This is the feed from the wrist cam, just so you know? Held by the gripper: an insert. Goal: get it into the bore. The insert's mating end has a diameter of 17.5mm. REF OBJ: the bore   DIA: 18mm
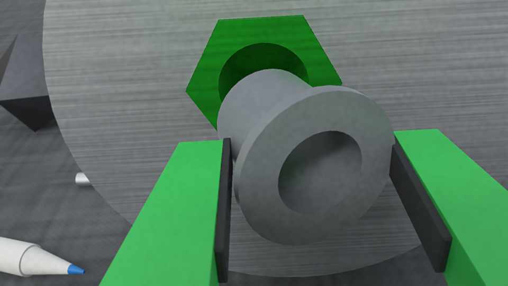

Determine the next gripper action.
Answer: Swing the insert's back end 21 deg left, pivoting on its leading end. Then push it straight in.

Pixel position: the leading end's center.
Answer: (266, 118)

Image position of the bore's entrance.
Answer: (263, 87)

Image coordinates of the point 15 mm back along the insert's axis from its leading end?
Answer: (307, 159)

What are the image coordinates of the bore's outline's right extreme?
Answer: (309, 83)

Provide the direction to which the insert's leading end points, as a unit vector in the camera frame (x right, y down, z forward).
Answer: [-0.36, -0.43, 0.82]

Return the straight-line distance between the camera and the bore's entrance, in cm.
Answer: 8.8 cm

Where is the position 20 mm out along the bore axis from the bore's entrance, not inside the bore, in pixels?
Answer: (267, 137)

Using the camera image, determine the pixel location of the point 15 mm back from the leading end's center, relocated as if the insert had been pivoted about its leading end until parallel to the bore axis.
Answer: (270, 167)

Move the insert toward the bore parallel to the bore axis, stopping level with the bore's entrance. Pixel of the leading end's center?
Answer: (263, 86)

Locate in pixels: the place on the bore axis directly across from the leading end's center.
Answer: (266, 119)

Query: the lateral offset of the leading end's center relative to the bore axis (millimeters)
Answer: 0.1 mm
